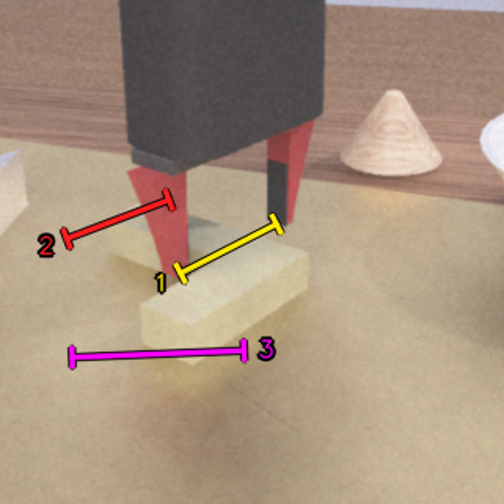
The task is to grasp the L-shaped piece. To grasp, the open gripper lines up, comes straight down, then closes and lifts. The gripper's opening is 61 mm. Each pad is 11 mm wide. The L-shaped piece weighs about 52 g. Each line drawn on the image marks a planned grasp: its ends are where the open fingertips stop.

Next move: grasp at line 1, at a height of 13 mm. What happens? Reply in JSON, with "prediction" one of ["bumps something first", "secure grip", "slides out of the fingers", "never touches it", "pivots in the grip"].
{"prediction": "secure grip"}
